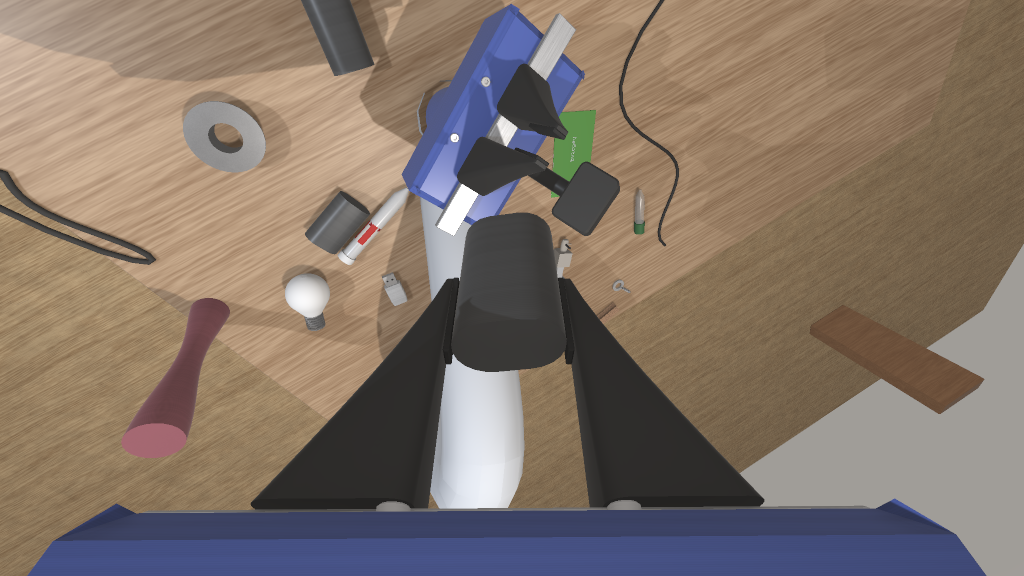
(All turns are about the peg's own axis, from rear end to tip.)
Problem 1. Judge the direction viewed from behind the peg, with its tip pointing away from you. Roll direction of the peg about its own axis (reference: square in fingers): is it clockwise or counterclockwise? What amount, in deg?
counterclockwise, 9°
